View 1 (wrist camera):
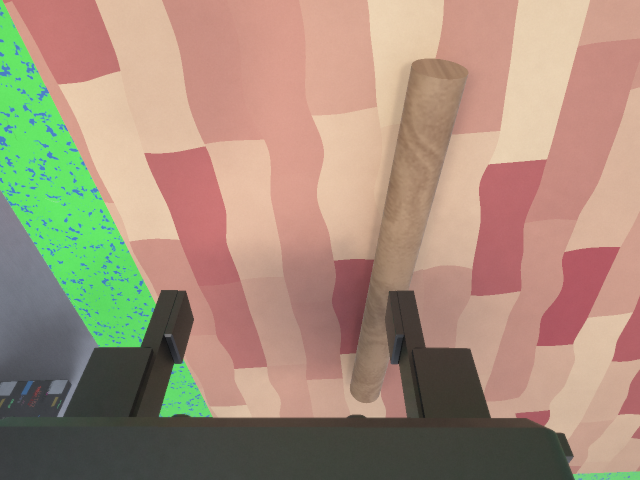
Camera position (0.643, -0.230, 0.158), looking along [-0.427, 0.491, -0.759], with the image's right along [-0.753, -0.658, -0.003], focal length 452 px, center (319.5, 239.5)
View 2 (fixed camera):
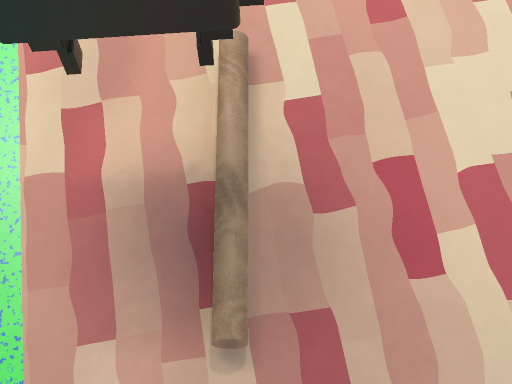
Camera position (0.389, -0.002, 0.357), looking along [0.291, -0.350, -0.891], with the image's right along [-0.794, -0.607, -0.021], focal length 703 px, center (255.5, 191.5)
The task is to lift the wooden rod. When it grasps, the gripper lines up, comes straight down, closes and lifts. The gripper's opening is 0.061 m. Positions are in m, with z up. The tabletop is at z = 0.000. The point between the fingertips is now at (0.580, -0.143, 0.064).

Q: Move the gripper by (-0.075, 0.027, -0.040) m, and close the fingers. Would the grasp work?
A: No.

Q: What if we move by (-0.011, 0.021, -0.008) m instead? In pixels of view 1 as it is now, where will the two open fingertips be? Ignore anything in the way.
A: (191, 331) and (361, 332)

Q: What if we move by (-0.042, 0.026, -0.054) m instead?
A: (264, 285) and (394, 285)
